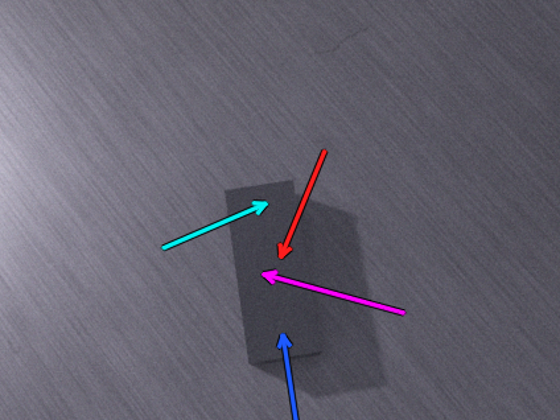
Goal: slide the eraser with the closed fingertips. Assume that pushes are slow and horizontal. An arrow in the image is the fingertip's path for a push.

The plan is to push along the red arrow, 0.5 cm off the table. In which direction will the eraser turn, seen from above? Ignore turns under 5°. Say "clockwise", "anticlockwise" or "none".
anticlockwise
